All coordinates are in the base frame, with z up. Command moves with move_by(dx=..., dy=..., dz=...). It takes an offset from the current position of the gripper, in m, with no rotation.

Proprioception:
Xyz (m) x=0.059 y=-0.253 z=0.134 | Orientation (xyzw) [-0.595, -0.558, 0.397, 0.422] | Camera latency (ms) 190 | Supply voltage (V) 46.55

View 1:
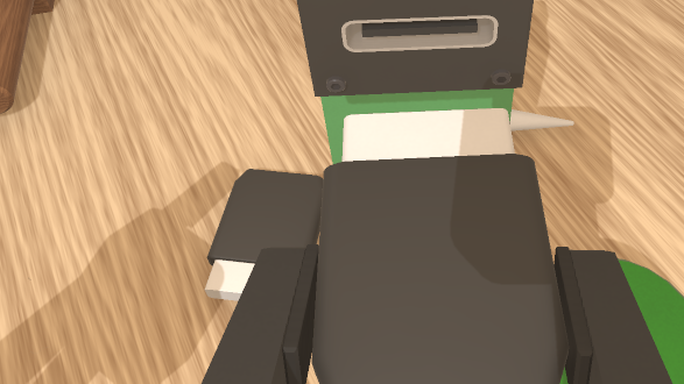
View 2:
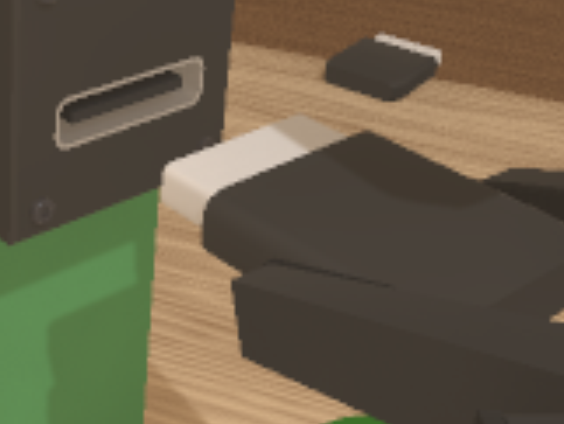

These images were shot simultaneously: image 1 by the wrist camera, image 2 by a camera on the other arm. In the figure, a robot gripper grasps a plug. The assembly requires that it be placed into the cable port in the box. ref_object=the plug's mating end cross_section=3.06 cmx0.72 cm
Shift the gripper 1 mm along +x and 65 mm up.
move_by(dx=0.001, dy=0.000, dz=0.065)
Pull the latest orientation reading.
[-0.595, -0.558, 0.397, 0.422]
